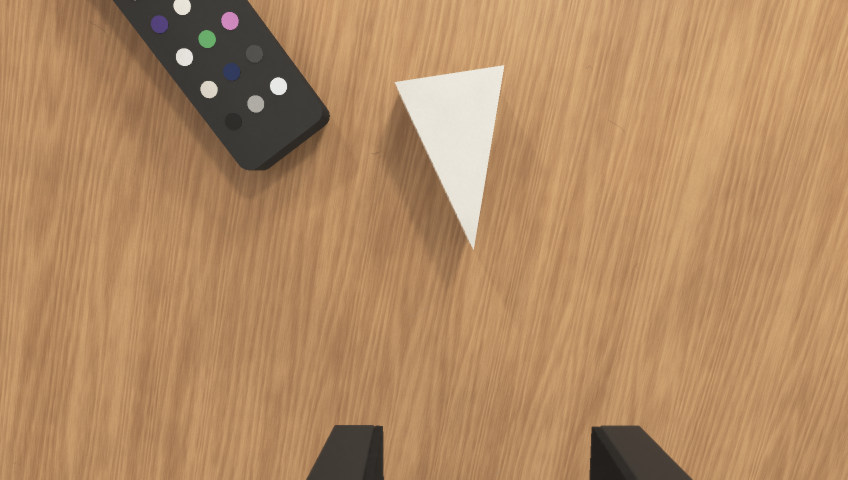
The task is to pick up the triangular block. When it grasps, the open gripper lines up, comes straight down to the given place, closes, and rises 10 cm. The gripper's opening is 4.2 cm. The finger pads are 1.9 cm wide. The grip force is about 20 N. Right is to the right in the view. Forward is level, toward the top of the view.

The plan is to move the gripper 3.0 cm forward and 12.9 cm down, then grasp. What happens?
It's held firmly, and lifts cleanly.
